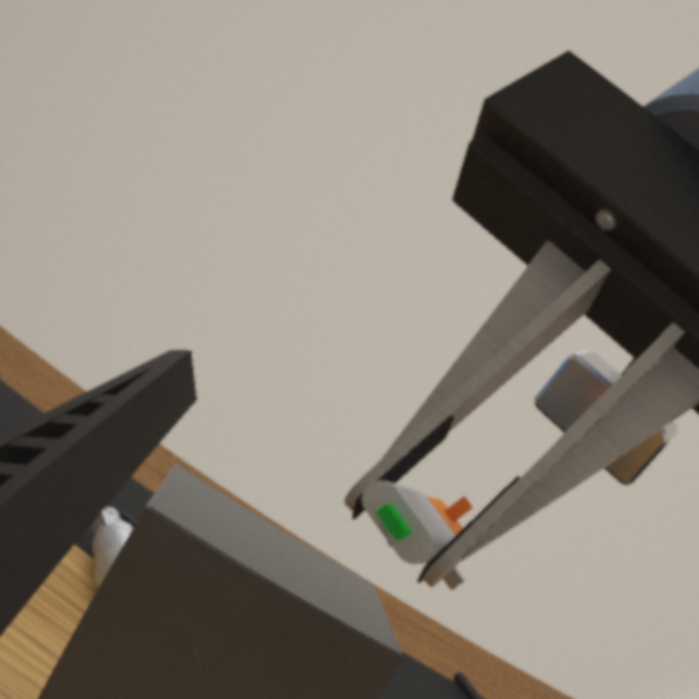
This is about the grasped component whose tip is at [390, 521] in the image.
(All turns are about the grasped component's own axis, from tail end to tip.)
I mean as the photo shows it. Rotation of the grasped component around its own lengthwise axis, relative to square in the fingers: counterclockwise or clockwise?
clockwise
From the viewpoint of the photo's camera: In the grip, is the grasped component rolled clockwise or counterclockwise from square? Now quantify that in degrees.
clockwise, 10 degrees
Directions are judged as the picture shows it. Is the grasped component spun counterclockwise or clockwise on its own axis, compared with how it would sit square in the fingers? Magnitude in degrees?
clockwise, 10 degrees
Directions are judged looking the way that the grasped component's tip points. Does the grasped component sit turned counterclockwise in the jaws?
yes
